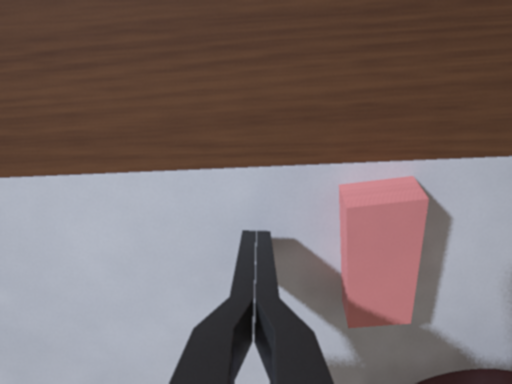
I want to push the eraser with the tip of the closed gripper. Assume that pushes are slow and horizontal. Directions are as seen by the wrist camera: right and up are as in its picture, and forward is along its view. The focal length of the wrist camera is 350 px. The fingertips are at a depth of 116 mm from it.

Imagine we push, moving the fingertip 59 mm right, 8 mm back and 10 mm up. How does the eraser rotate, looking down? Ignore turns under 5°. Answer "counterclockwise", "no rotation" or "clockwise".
clockwise
